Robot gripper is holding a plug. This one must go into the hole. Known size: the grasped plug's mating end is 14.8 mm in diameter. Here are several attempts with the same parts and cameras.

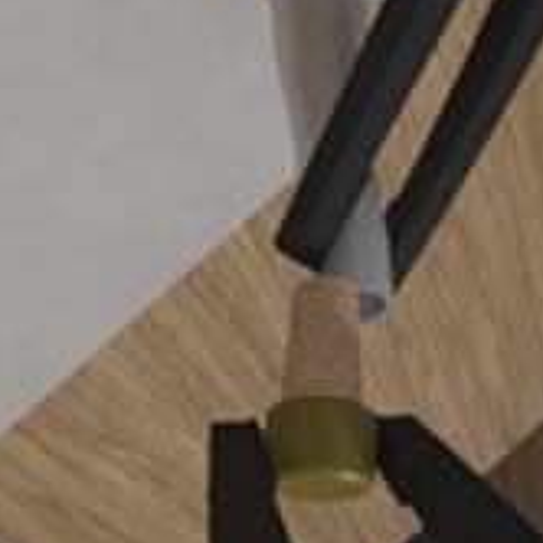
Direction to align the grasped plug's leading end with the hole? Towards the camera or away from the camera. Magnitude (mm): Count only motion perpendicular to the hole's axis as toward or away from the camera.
9.5 mm away
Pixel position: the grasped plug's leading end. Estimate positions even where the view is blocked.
(325, 291)
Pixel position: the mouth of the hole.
(348, 308)
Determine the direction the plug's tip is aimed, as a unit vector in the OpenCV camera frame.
[0.12, -0.87, 0.47]
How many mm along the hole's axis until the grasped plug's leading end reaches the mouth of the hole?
0.6 mm

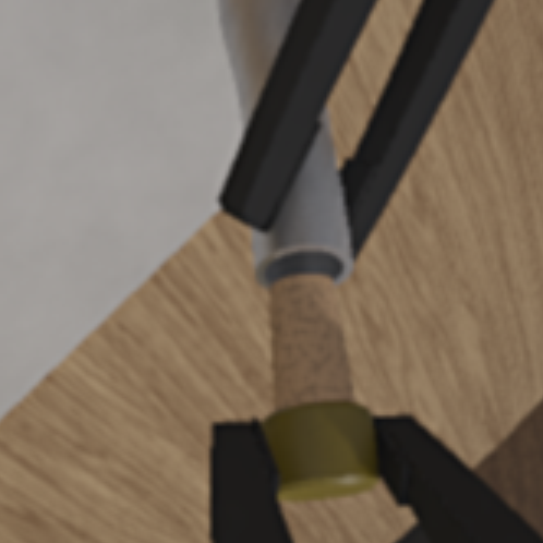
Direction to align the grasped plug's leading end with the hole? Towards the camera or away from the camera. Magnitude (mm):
3.6 mm towards
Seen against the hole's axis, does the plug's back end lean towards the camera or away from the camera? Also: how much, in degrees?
6.0 degrees away
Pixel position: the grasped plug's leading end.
(301, 287)
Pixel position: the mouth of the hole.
(304, 271)
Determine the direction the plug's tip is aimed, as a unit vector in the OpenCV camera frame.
[-0.04, -0.91, 0.41]
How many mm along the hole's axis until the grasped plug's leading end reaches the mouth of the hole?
1.6 mm

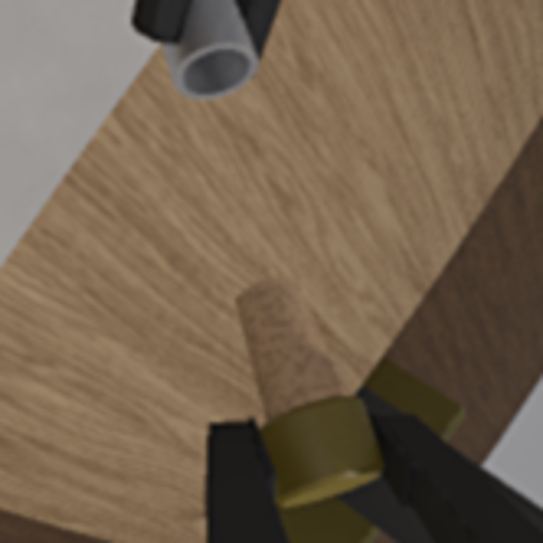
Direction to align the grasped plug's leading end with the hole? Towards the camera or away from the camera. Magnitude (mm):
3.7 mm towards
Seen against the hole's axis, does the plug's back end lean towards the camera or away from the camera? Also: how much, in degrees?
0.3 degrees away
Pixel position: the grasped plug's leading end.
(267, 292)
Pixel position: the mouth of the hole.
(216, 72)
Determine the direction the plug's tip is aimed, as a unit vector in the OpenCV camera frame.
[-0.25, -0.88, 0.42]
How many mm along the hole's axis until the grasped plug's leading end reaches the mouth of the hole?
50.6 mm

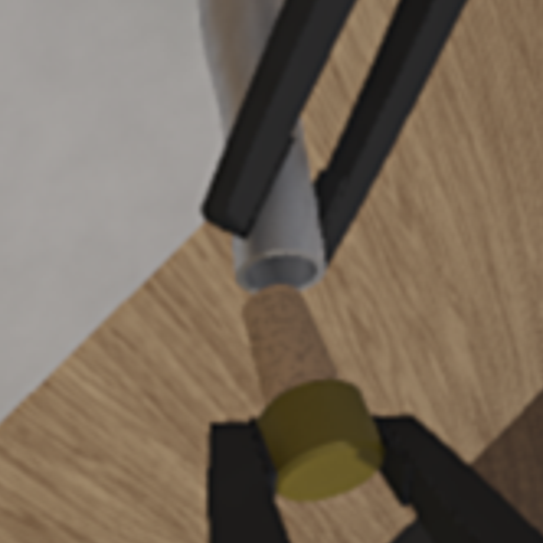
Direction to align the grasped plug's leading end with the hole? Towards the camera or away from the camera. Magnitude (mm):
0.6 mm away
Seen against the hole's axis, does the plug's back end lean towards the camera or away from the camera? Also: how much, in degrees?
10.3 degrees towards
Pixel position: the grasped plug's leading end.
(272, 306)
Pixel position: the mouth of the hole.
(280, 274)
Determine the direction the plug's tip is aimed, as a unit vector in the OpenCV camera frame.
[-0.17, -0.72, 0.67]
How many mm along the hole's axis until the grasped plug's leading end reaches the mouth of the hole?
7.7 mm

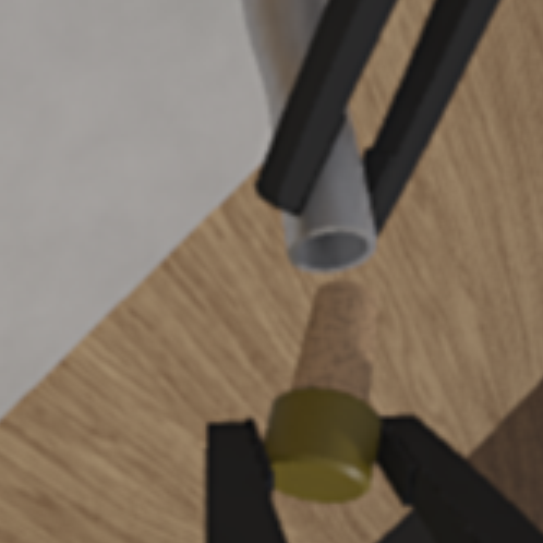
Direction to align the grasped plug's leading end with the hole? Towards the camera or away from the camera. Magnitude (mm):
1.5 mm away
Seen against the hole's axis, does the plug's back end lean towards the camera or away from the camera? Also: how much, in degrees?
8.9 degrees towards
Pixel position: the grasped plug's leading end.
(346, 299)
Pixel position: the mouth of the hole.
(332, 250)
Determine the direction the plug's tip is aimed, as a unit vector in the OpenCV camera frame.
[0.27, -0.80, 0.54]
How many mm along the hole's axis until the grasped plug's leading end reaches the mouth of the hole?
12.3 mm

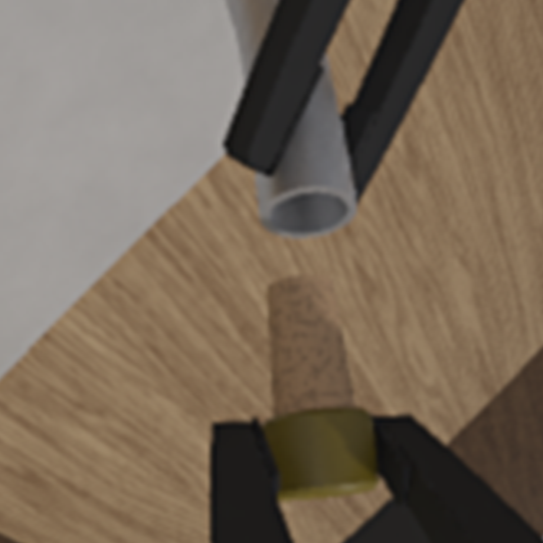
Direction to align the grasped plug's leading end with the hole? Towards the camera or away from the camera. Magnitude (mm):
4.5 mm towards
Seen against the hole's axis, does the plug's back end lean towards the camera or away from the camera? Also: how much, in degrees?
8.1 degrees away
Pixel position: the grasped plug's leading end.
(299, 285)
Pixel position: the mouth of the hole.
(308, 213)
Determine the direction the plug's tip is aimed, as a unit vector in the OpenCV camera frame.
[-0.06, -0.94, 0.34]
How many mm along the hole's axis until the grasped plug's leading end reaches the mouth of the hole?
12.9 mm

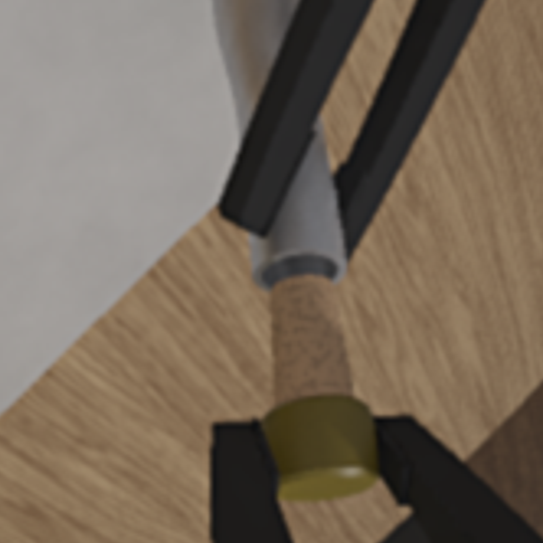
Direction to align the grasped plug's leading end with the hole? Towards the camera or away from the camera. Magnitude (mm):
0.0 mm
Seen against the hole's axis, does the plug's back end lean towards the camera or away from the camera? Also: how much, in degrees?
0.0 degrees
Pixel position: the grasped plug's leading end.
(302, 291)
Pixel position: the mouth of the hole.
(300, 273)
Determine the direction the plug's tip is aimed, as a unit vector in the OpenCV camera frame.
[-0.02, -0.87, 0.49]
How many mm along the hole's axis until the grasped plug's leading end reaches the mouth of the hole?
3.9 mm

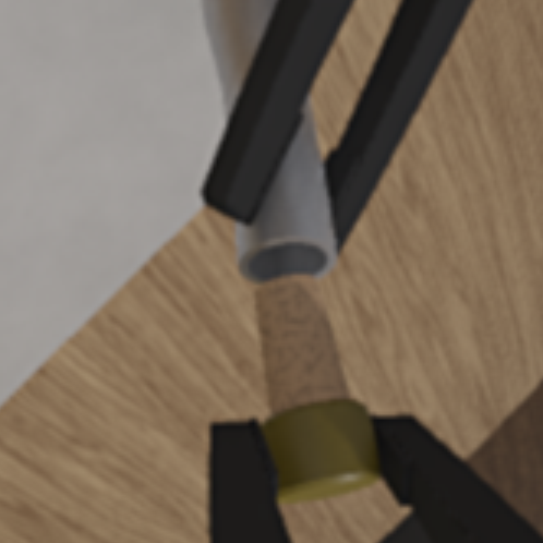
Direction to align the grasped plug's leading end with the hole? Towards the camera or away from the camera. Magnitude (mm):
4.6 mm towards
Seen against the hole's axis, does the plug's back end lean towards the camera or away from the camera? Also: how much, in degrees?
5.9 degrees away
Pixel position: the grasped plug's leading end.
(286, 289)
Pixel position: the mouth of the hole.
(287, 263)
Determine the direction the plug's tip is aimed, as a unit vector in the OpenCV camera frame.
[-0.13, -0.90, 0.41]
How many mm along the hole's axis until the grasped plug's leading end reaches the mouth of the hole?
3.0 mm
